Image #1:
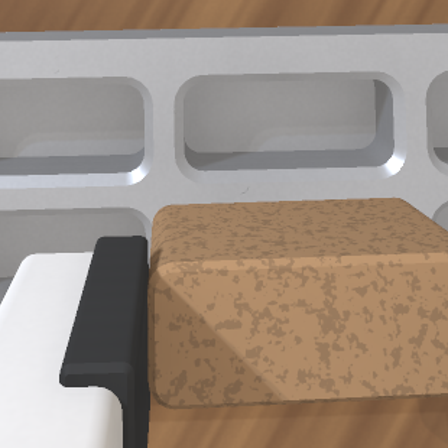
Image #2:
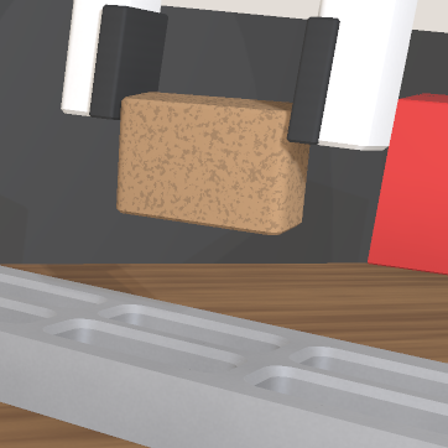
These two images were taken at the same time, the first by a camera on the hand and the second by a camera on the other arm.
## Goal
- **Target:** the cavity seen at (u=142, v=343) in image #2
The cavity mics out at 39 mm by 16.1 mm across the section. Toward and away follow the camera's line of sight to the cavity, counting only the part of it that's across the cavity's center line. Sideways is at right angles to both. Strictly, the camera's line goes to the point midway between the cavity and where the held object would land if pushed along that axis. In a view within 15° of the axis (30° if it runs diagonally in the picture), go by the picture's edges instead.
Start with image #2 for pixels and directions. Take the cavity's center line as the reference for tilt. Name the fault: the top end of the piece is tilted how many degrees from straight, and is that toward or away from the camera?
5 degrees toward the camera
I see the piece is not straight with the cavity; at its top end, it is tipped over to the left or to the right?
It is tipped to the left.
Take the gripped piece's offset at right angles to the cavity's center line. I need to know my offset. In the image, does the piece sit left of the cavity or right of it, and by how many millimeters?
Right of it, 9.6 mm
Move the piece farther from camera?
No
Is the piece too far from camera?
Yes
